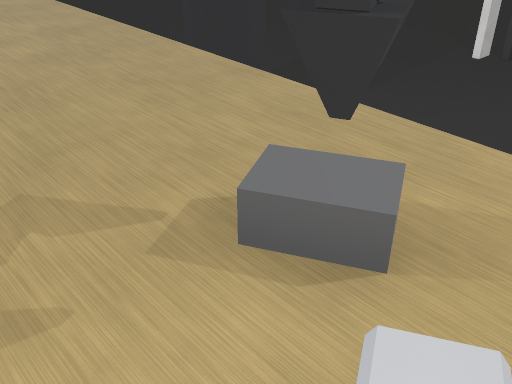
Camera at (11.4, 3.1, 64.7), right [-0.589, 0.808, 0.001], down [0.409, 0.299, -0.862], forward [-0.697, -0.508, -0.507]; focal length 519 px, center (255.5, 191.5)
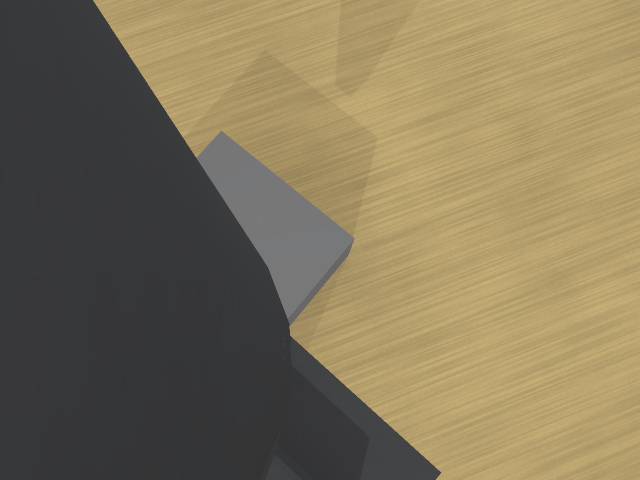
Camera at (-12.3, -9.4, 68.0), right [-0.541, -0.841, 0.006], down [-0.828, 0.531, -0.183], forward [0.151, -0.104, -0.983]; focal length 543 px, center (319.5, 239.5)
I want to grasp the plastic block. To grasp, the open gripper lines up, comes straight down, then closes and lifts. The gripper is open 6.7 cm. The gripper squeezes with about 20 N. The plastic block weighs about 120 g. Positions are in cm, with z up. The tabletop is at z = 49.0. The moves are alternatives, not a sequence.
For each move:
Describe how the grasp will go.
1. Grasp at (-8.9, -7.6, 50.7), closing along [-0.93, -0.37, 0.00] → It's held firmly, and lifts cleanly.
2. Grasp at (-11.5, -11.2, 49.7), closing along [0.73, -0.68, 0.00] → It slips out as the fingers close.
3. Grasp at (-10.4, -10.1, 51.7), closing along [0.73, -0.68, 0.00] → It slips out as the fingers close.
